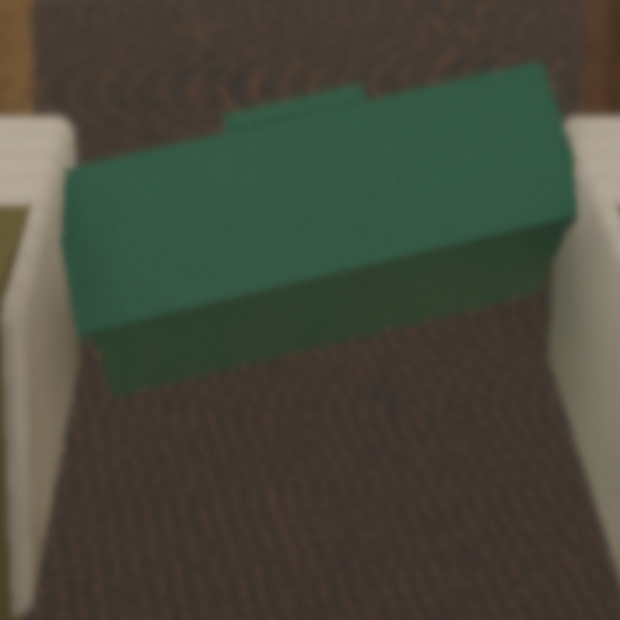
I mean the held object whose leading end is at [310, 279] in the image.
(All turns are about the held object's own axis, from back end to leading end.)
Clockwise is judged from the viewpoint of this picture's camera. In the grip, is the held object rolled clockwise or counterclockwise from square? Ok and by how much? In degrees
counterclockwise, 13.4°
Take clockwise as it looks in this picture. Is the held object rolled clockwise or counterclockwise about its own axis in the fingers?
counterclockwise
